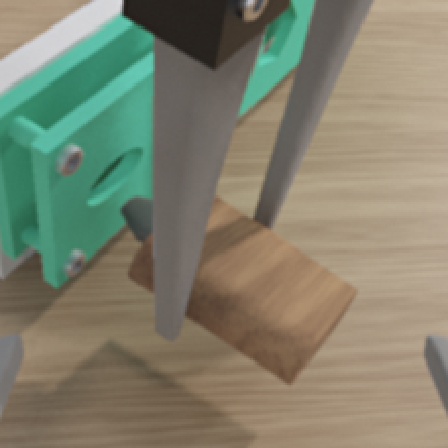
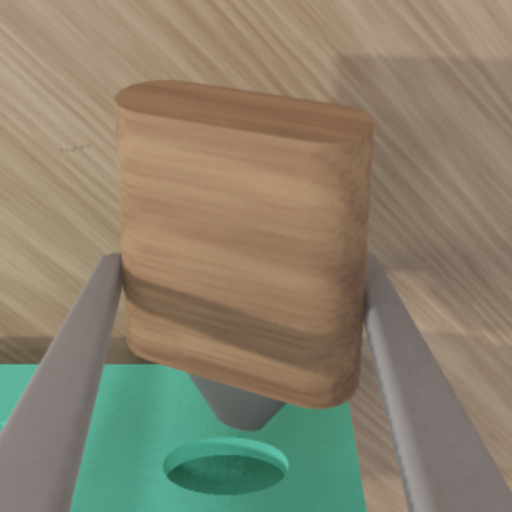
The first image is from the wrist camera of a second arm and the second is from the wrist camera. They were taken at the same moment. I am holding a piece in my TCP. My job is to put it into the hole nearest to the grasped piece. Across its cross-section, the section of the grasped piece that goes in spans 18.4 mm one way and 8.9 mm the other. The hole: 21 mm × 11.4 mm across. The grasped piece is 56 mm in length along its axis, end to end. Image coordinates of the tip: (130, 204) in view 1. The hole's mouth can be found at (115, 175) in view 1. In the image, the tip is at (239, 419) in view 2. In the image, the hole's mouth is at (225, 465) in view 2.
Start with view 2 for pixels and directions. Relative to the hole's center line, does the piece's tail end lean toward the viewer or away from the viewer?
away
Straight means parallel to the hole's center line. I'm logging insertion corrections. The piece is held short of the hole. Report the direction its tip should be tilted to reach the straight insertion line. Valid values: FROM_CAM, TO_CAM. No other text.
FROM_CAM
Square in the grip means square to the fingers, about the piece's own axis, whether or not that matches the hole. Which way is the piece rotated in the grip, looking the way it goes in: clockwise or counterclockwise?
clockwise
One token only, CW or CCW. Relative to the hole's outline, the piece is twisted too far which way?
CW
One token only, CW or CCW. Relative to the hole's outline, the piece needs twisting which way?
CCW
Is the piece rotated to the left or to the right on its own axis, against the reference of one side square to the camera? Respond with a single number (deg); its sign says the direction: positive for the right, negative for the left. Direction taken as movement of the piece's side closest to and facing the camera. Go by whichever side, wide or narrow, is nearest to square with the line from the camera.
-23
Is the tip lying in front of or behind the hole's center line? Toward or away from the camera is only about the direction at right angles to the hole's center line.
behind
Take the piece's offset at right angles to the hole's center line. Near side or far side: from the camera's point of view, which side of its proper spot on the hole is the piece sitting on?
Far side
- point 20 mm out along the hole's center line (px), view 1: (181, 216)
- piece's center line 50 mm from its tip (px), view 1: (302, 319)
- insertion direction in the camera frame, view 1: [-0.82, -0.50, 0.28]
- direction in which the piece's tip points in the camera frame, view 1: [-0.81, -0.53, 0.24]
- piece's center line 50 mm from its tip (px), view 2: (239, 150)
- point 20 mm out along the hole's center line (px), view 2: (224, 376)
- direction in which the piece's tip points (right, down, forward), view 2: [0.00, 0.91, 0.42]
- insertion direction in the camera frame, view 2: [0.00, 0.89, 0.46]
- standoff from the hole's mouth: 6.4 mm
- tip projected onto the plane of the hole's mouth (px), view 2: (238, 446)
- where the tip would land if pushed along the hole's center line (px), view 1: (109, 191)
